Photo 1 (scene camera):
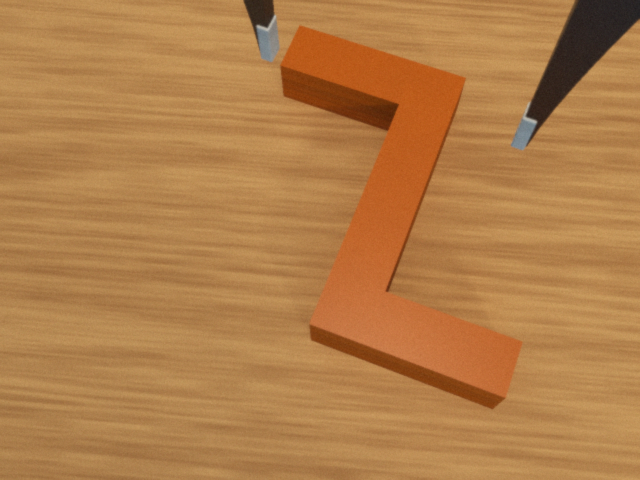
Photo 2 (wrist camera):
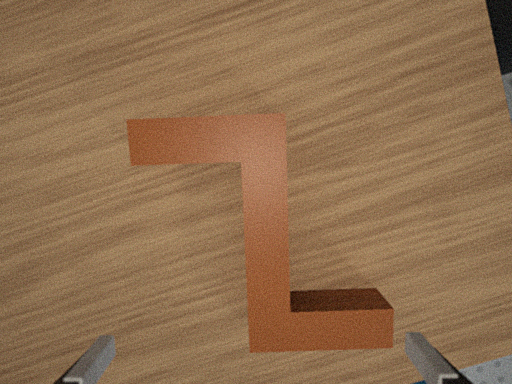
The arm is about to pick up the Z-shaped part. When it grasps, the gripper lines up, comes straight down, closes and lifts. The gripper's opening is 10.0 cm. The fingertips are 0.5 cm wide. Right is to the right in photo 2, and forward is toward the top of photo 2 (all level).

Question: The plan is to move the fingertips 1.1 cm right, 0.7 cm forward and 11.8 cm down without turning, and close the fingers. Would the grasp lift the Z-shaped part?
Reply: Yes
